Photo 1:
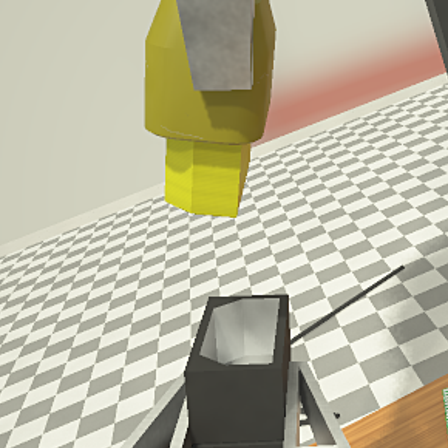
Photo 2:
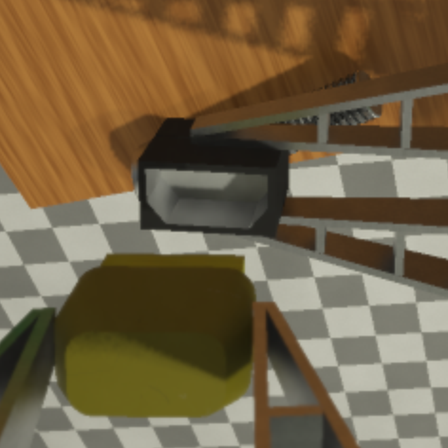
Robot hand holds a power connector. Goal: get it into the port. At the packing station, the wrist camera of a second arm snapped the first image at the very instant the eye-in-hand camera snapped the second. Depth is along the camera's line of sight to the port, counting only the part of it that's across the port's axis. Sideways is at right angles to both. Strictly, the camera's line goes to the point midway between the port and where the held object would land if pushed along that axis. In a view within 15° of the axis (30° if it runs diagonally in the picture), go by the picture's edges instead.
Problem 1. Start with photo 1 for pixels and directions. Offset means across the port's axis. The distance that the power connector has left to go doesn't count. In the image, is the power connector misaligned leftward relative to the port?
Yes

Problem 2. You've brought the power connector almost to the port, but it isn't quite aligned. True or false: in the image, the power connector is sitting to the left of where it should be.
True

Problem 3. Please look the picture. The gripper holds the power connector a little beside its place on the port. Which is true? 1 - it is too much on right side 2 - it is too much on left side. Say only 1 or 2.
2

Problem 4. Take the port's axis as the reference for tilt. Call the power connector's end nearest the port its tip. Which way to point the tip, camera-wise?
Toward the camera.

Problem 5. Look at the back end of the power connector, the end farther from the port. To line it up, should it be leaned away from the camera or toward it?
Away

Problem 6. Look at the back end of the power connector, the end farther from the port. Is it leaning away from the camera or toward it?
Toward it

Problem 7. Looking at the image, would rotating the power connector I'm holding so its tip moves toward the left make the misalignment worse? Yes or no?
Yes

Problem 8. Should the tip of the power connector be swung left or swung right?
It should be swung right.

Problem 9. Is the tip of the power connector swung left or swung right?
It's swung left.
